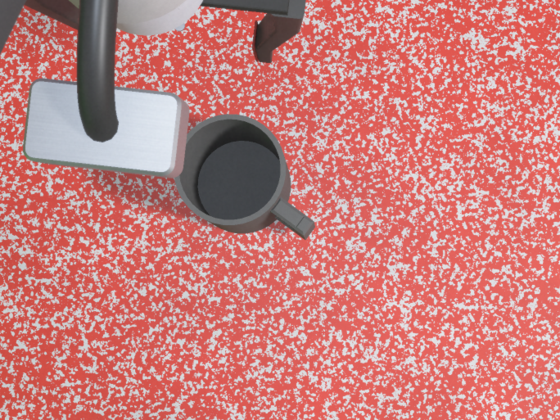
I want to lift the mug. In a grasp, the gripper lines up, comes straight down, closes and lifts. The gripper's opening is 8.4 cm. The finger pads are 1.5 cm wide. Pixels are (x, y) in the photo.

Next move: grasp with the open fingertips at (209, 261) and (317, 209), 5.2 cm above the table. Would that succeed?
Yes.
